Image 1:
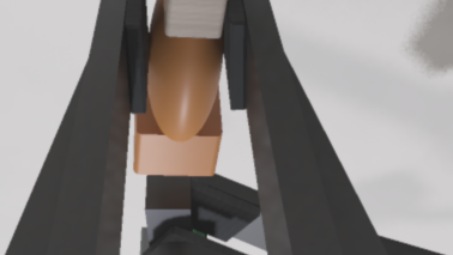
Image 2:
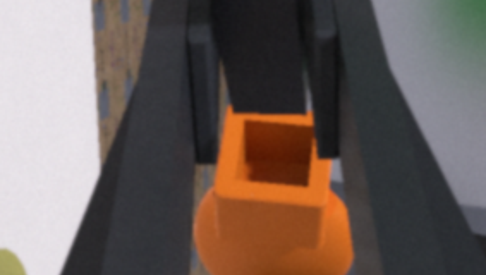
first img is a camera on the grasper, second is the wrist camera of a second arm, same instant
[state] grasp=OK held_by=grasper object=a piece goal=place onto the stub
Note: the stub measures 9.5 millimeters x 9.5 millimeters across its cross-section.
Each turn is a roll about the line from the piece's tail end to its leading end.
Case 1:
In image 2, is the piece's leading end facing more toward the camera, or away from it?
Toward
